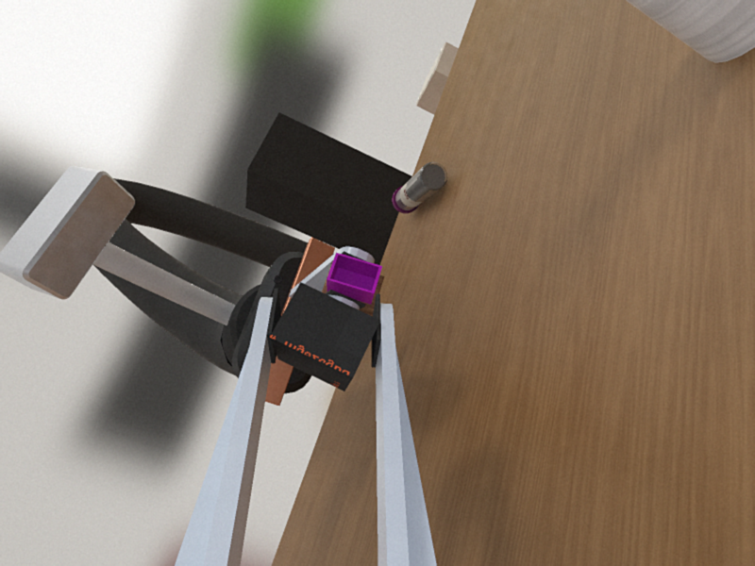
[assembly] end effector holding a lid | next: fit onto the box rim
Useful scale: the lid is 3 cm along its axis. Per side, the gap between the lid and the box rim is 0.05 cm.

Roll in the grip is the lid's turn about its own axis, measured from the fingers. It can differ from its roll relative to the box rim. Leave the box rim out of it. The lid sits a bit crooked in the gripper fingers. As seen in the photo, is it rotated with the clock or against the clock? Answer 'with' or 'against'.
with
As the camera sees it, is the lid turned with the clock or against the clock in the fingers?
with
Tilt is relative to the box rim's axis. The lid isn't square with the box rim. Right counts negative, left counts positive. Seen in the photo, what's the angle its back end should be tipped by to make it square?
2.3°
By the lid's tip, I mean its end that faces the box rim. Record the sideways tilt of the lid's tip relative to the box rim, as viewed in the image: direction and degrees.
Left, 2.3°
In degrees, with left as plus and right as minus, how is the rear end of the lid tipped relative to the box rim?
-2.3°
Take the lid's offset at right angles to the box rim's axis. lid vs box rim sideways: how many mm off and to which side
8.6 mm, left
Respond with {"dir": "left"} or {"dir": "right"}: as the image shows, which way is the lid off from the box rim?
{"dir": "left"}
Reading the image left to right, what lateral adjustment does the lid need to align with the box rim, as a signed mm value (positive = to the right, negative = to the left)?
+8.6 mm
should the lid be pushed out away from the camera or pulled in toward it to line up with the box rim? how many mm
pushed out away from the camera, 31.6 mm
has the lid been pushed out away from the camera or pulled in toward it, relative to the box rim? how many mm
pulled in toward the camera, 31.6 mm
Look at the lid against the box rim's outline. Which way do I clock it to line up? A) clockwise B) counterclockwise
B
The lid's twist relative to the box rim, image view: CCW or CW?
CW
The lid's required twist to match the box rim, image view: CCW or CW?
CCW
